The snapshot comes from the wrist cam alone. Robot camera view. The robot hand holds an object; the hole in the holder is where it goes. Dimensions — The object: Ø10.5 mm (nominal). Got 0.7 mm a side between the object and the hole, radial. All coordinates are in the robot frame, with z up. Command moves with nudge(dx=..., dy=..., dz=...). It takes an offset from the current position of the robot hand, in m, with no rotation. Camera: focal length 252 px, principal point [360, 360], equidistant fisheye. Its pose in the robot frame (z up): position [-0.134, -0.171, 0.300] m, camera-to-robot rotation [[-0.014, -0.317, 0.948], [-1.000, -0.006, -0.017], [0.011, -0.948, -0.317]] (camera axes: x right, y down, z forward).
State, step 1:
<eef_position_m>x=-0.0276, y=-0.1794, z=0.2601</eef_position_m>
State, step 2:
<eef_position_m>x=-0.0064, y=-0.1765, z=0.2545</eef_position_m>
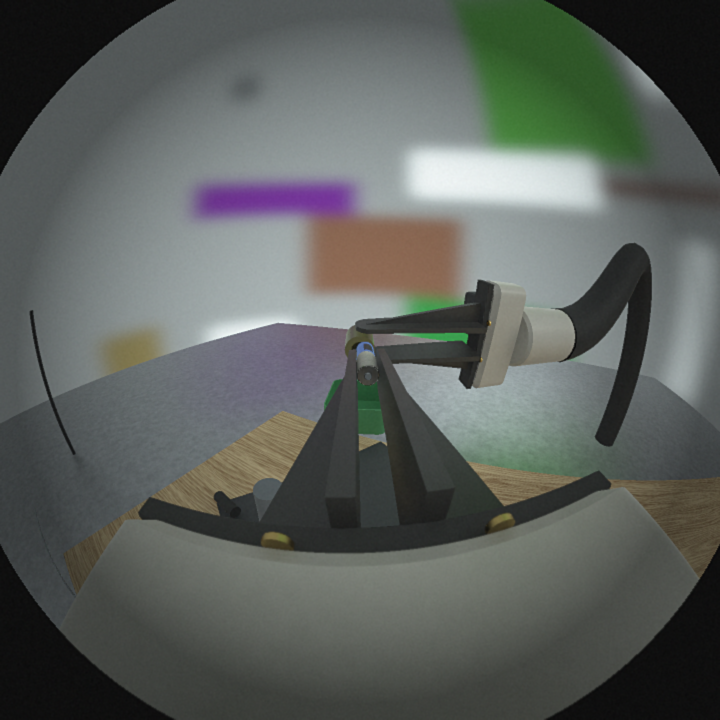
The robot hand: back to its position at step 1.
nudge(dx=-0.0212, dy=-0.0029, dz=0.0056)
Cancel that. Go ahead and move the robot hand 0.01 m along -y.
nudge(dx=0.0000, dy=-0.0100, dz=0.0000)
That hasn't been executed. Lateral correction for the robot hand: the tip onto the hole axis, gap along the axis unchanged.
nudge(dx=0.0014, dy=0.0030, dz=-0.0077)
